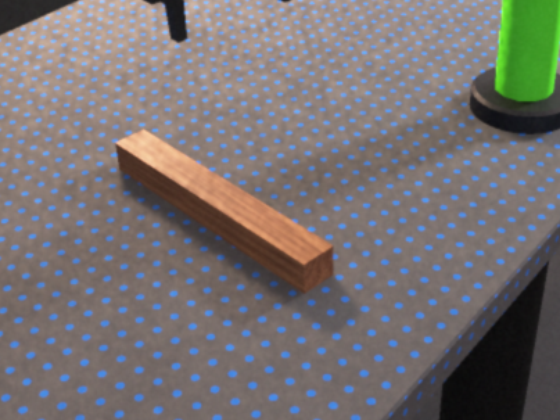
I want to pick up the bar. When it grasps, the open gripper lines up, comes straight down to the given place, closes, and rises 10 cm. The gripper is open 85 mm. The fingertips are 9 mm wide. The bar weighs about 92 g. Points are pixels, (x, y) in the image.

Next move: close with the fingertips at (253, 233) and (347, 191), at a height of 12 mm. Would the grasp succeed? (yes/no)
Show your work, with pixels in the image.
Way in: a finger hits the bar at (248, 215).
Answer: no
